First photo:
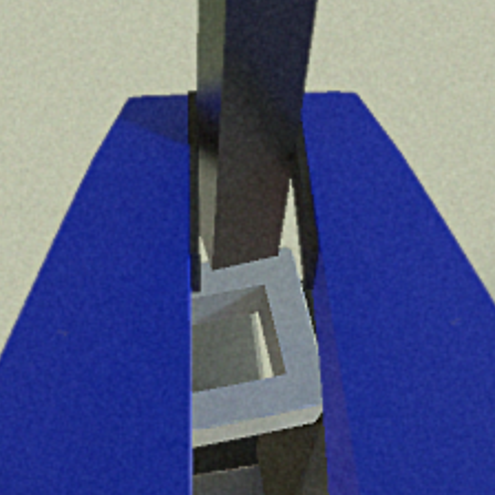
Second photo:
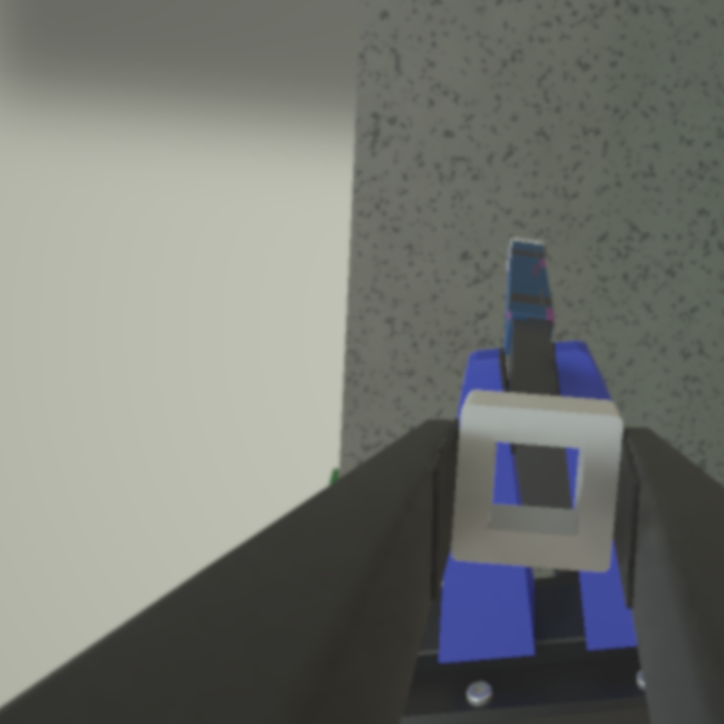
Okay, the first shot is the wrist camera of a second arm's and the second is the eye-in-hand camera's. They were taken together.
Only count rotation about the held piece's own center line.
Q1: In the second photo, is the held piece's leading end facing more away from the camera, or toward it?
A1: Away
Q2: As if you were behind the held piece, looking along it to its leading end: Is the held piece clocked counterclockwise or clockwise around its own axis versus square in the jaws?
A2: Clockwise
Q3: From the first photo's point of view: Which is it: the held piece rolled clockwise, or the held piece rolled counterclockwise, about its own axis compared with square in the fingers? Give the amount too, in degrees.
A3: Counterclockwise, 2.3°
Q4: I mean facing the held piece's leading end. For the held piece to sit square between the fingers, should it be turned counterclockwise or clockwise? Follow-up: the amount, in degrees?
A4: Clockwise, 2.3°
